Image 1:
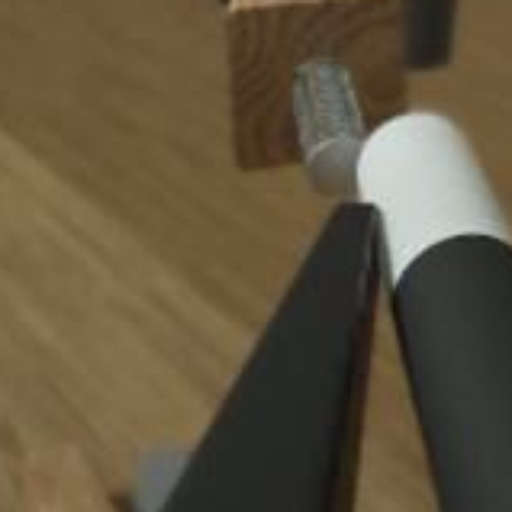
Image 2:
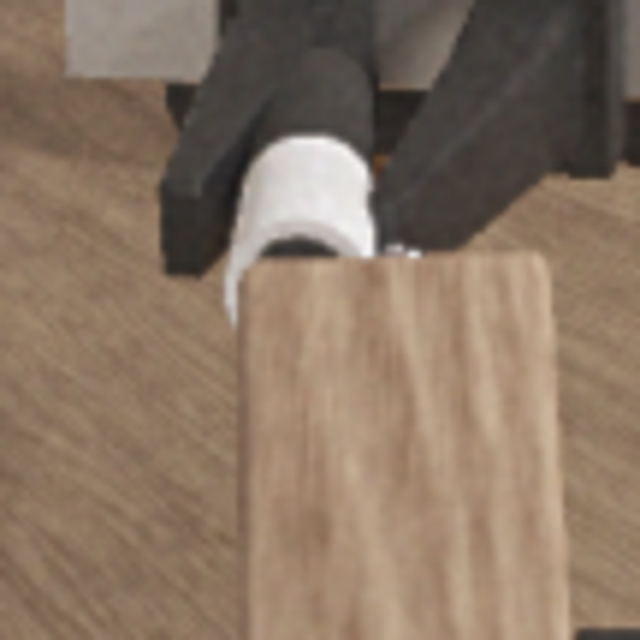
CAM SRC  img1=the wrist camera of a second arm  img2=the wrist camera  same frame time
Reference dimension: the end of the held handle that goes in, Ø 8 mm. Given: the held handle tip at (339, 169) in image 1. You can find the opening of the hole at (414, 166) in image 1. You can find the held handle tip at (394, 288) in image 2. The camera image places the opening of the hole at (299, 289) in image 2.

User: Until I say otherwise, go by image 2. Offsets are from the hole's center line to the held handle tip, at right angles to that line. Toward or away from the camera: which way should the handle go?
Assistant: Away from the camera
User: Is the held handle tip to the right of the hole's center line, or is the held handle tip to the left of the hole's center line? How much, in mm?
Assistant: Right, 8.5 mm
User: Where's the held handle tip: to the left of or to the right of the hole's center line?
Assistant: Right
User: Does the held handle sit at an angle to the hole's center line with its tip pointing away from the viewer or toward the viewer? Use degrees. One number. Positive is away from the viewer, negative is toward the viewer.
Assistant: 0
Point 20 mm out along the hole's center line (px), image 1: (386, 88)
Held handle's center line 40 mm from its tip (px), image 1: (309, 31)
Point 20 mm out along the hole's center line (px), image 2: (289, 390)
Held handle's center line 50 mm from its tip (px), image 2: (403, 608)
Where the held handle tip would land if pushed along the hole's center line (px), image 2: (394, 283)
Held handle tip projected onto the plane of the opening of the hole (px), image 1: (340, 174)
